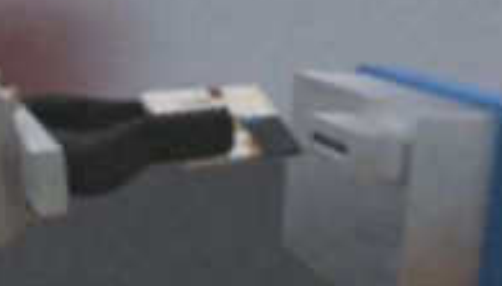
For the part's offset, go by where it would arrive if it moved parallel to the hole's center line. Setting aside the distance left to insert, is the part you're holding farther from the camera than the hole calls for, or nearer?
Farther

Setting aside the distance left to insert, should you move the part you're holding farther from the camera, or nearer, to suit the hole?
Nearer

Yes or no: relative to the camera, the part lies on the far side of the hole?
Yes

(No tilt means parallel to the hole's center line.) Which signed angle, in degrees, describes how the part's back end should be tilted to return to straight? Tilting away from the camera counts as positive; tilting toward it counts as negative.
+16°

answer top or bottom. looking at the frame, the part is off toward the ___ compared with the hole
top

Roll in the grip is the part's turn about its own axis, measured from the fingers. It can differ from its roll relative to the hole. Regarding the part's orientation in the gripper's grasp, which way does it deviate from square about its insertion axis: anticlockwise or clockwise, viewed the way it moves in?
Clockwise

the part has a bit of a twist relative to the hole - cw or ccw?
cw

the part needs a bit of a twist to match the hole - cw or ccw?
ccw

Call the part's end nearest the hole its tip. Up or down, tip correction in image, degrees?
Down 5°
